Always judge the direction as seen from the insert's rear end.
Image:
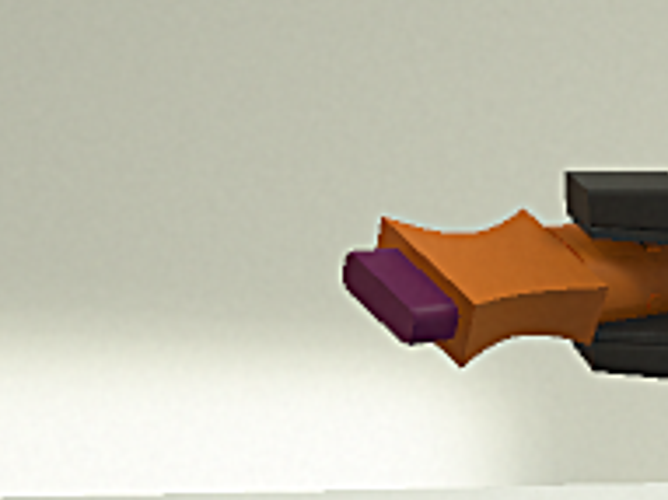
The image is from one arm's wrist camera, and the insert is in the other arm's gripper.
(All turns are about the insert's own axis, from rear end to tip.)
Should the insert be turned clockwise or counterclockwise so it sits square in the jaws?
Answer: clockwise

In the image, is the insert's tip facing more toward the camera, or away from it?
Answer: toward

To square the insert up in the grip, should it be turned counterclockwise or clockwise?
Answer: clockwise
